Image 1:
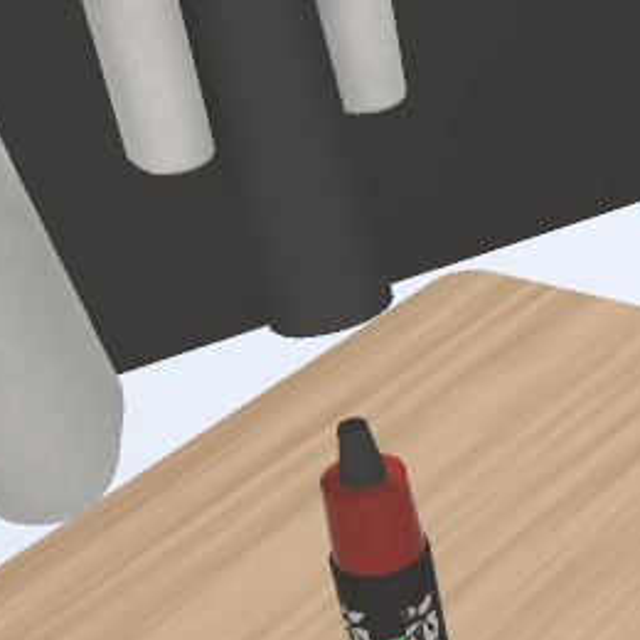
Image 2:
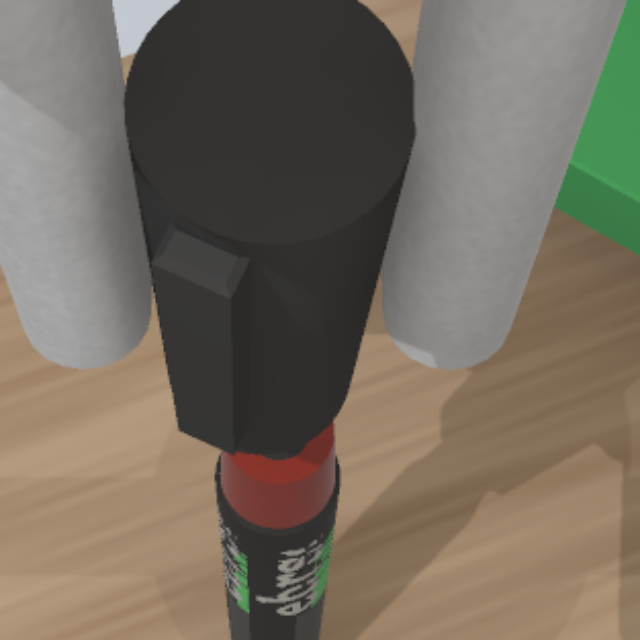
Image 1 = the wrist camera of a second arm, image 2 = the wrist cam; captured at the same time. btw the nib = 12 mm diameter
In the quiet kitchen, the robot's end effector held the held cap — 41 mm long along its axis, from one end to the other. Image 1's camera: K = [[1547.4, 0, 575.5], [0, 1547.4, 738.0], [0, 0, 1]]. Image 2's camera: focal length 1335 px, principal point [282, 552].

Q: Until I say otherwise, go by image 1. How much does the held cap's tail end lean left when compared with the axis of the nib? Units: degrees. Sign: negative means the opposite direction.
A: 4
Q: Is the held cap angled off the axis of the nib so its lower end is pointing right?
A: yes
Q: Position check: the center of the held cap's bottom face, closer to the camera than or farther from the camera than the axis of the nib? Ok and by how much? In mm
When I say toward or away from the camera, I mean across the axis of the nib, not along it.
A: farther, 3.6 mm
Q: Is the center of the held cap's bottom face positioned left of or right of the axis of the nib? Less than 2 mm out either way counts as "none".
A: none
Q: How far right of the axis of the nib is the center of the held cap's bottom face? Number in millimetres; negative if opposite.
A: 0.4
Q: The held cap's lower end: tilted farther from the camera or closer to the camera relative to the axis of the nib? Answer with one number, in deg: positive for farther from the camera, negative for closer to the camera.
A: -8
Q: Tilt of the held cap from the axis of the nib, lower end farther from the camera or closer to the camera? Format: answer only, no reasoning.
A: closer
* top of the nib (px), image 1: [352, 425]
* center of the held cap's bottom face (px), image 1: [332, 313]
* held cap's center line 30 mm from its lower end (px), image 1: [253, 41]
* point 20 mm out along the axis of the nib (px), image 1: [318, 268]
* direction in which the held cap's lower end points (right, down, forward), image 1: [0.19, 0.80, 0.56]
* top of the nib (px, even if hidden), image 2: [279, 399]
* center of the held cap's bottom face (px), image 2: [260, 366]
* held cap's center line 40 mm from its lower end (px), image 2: [270, 118]
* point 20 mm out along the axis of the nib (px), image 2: [281, 285]
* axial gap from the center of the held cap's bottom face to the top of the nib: 12.8 mm
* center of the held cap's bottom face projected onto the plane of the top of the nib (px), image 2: [260, 431]
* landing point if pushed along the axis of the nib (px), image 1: [352, 410]
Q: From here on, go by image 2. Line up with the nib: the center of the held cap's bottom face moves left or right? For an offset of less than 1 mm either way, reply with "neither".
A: right
